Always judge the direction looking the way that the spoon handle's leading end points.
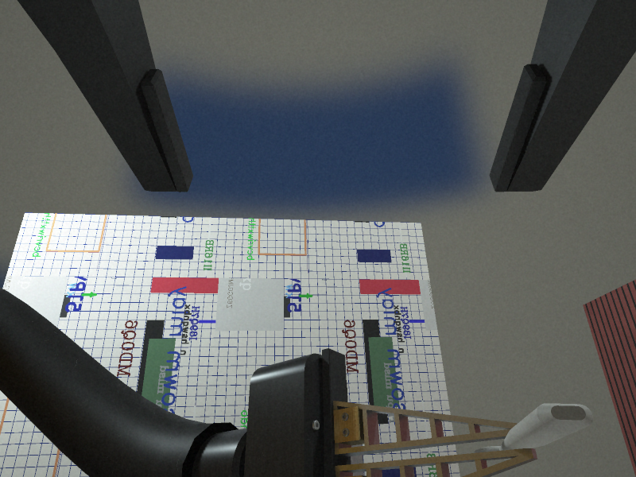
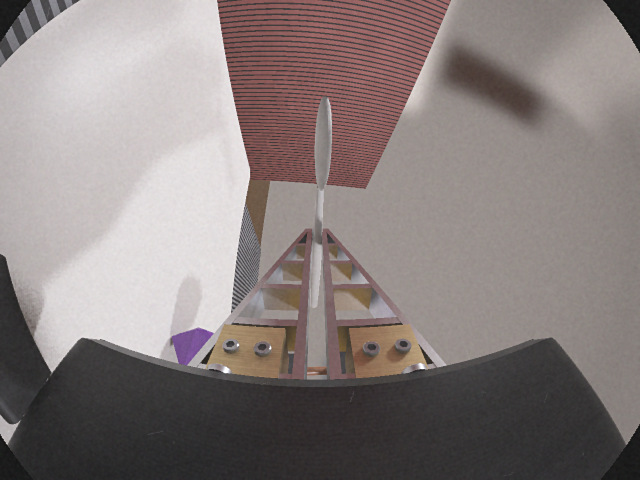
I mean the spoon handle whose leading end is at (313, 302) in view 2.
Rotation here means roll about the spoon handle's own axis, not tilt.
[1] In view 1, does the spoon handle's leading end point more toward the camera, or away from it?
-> Toward

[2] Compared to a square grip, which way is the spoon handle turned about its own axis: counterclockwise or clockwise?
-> Counterclockwise
